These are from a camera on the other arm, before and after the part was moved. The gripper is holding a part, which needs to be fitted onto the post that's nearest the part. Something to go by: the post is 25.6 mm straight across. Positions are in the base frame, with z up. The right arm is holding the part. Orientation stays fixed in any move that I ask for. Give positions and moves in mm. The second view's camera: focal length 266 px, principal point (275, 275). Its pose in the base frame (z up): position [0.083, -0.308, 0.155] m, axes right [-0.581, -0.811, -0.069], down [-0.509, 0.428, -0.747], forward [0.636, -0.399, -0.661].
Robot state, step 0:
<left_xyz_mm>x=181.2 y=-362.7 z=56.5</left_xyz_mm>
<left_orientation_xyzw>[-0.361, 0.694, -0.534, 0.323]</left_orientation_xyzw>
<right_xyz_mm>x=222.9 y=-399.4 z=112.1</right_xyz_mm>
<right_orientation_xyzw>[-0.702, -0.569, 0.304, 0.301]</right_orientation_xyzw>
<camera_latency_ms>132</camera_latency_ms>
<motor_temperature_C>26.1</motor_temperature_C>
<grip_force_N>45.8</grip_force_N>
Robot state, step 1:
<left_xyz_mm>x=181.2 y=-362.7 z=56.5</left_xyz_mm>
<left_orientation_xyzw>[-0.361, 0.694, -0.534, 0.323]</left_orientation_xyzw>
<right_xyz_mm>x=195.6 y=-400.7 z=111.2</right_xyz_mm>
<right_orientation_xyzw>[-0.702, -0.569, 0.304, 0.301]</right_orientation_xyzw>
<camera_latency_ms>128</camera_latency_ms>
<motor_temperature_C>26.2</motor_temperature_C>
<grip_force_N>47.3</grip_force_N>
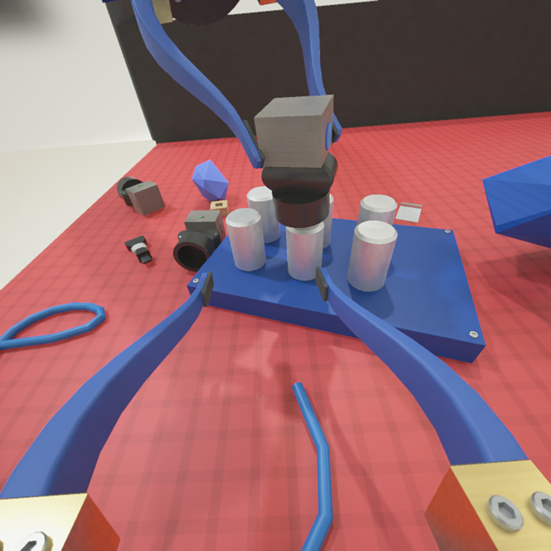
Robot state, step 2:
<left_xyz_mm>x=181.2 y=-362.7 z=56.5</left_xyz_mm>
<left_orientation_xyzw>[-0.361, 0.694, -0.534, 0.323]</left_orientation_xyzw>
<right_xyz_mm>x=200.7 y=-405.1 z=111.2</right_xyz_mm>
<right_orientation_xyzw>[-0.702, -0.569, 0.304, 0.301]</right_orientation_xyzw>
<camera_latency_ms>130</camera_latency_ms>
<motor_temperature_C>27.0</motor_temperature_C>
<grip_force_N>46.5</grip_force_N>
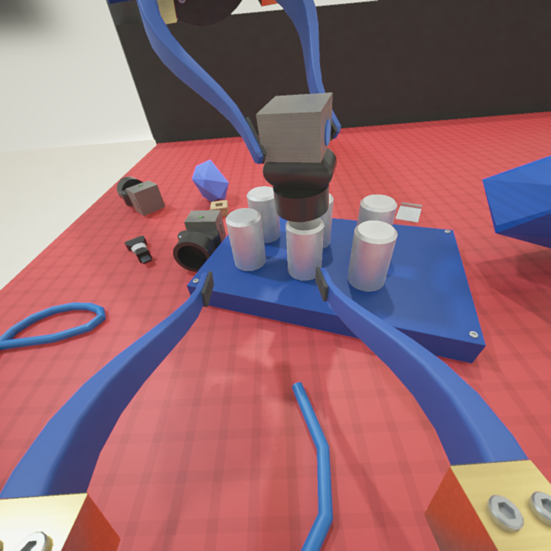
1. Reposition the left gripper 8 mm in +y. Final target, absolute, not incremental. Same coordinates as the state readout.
x=181.2 y=-354.7 z=56.5

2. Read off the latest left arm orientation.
[-0.361, 0.694, -0.534, 0.323]
